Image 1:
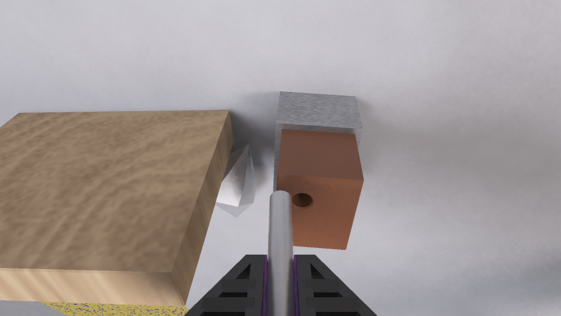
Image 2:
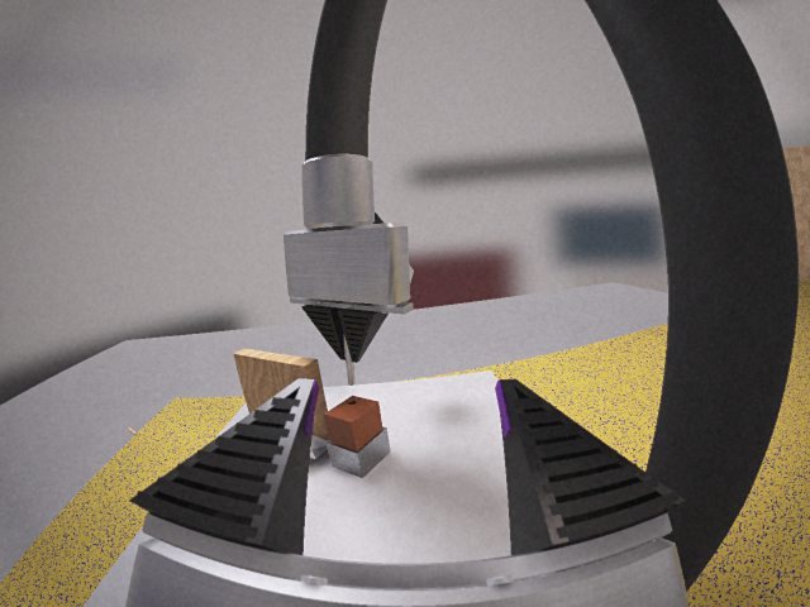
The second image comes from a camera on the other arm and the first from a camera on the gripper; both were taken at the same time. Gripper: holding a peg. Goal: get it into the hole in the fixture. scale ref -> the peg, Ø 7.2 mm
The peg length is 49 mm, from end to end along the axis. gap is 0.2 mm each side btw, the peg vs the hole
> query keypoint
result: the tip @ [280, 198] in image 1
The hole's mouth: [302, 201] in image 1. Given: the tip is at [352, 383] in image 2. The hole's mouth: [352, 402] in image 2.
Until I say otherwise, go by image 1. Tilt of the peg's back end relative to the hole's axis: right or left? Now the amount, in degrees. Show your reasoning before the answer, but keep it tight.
Tip at [280, 198]
30 mm back along its center line: [280, 280]
If it were straight, that would be at [273, 280]
The difference has a component of 7.3 px right
At about 3.82 px/mm, that's 7.3 / 3.82 = 1.9 mm
Its back end leans asin(1.9 / 30) = 4° that way, so its tip points left
So: Right, 4 degrees
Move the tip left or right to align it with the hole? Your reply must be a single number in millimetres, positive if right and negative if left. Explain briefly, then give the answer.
Tip at [280, 198], hole at [302, 201]
Gap along the axis ≈ 12.0 mm
Pushed straight in, it lands at [282, 174]
Its miss has a component of 20.8 px left
Scale that way ≈ 2.71 px/mm
Offset = 20.8 / 2.71 = 7.7 mm
So: 7.7
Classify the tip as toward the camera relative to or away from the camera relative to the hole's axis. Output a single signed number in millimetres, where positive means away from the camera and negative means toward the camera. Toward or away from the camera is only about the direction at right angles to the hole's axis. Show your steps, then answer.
Image 1: tip at [280, 198], hole at [302, 201]
Image 2: tip at [352, 383], hole at [352, 402]
Let g be the gap along the axis, d the offset away from image 1's camera, and s the offset to the right in image 1
s ≈ -7.7 mm
In image 1 it looks -0.8 mm out along the axis: 0.71 g + 0.7 d + 0.03 s = -0.8
In image 2 it looks 17.4 mm out along the axis: 0.89 g - 0.34 d - 0.3 s = 17.4
Solving: g = 12.0 mm, d = -13.0 mm
So: -13.0
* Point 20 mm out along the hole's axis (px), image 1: [301, 244]
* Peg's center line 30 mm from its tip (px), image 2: [348, 354]
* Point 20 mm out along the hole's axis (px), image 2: [348, 382]
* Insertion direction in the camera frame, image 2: [0.10, 0.98, 0.16]
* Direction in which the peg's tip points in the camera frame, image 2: [0.04, 0.98, 0.19]
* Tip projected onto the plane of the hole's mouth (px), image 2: [353, 395]
